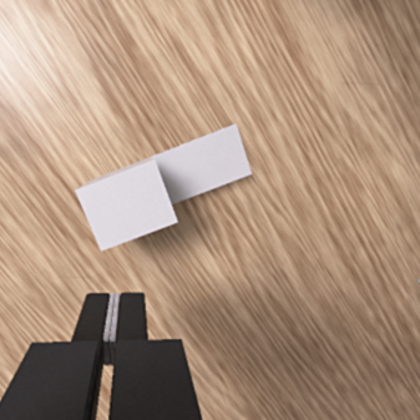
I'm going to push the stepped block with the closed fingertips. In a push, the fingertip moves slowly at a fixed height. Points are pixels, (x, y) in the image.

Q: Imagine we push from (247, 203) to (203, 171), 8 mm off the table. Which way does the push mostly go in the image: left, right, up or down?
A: left

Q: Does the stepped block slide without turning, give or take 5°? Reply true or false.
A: false
